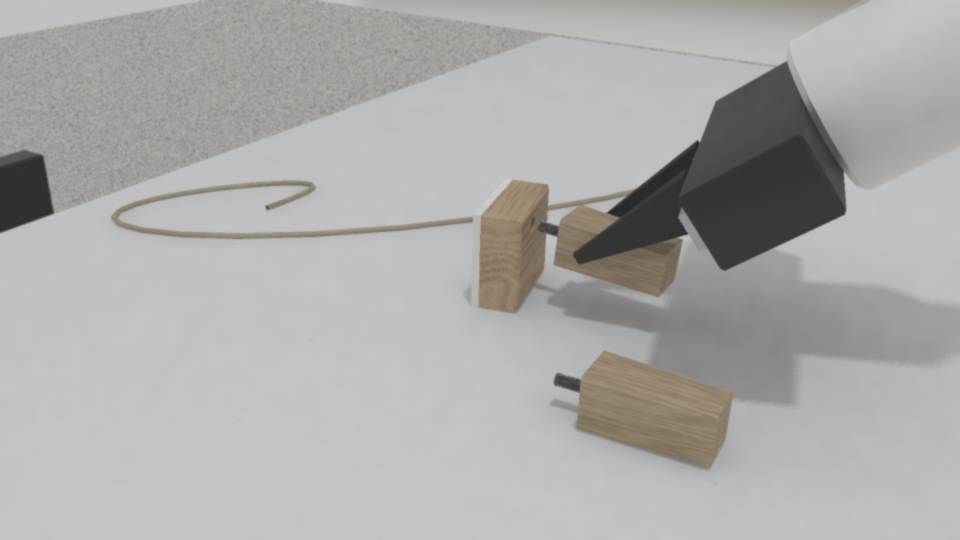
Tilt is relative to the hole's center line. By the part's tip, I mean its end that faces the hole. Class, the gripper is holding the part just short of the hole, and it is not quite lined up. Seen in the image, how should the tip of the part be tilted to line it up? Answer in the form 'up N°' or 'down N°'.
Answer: down 9°

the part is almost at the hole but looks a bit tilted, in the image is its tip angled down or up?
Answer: its tip is angled up.

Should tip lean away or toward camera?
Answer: toward
